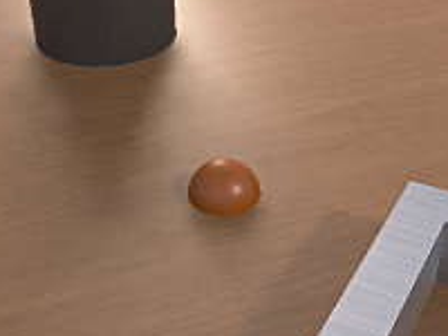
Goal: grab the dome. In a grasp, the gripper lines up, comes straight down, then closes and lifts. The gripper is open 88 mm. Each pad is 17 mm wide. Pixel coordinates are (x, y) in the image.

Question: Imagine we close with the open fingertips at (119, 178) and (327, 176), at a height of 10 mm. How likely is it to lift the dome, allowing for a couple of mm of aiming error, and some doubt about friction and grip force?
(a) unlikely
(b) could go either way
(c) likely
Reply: b
